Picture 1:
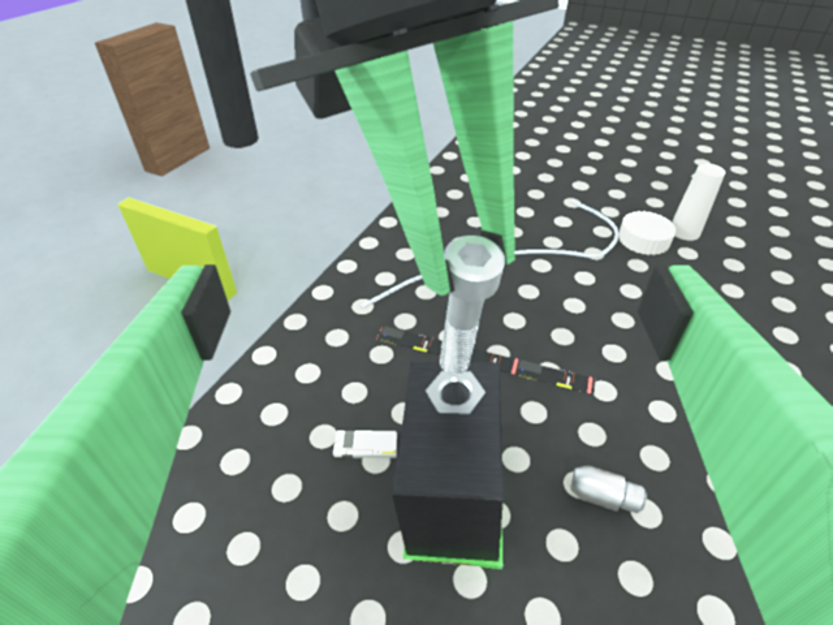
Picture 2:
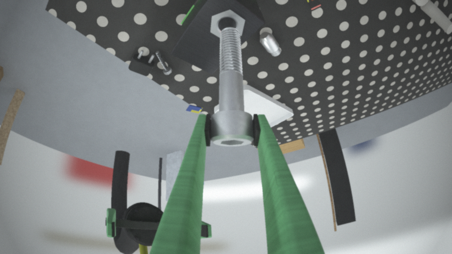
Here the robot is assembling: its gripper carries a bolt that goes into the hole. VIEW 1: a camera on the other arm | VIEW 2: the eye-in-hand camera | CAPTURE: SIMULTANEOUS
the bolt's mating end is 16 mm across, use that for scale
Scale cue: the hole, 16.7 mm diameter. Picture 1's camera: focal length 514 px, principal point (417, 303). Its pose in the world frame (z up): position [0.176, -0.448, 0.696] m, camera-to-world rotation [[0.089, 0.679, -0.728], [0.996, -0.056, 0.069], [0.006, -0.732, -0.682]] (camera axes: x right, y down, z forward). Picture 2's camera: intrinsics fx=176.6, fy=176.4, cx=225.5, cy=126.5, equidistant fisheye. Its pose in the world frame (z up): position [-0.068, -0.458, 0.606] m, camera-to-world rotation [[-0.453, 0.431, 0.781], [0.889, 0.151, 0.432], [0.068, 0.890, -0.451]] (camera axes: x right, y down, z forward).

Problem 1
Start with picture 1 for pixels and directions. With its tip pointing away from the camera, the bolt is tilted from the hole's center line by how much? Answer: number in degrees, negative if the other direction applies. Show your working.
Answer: If it were straight, the bolt would be seen about 41° from end-on
It's seen about 31° from end-on
Its tail end leans 41 - 31 = 10° toward the camera, so its tip points away from the camera
=> 10
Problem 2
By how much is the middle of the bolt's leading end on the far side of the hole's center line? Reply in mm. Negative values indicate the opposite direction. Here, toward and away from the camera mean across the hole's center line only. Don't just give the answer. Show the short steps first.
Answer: Picture 1: tip at (454, 363), hole at (455, 391)
Picture 2: tip at (230, 33), hole at (227, 25)
Let g be the gap along the axis, d the offset away from picture 1's camera, and s the offset to the right in picture 1
s ≈ 0.2 mm
In picture 1 it looks 14.9 mm out along the axis: 0.61 g + 0.79 d = 14.9
In picture 2 it looks 6.6 mm out along the axis: 0.46 g - 0.74 d + 0.49 s = 6.6
Solving: g = 19.8 mm, d = 3.5 mm
=> 3.5
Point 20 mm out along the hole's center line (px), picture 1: (454, 368)
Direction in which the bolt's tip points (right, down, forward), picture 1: [-0.04, 0.60, 0.80]
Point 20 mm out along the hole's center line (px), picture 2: (227, 36)
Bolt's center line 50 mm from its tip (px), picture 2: (231, 86)
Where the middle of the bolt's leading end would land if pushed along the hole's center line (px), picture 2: (229, 23)
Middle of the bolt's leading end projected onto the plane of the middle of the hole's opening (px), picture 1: (455, 386)
